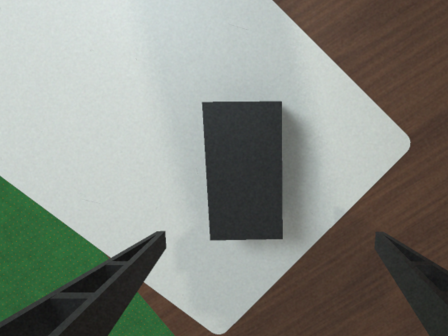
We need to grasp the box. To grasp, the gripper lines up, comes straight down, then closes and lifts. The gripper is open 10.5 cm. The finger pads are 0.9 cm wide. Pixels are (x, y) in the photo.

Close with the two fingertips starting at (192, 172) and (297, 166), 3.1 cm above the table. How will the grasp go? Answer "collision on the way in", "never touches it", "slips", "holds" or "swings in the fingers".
holds
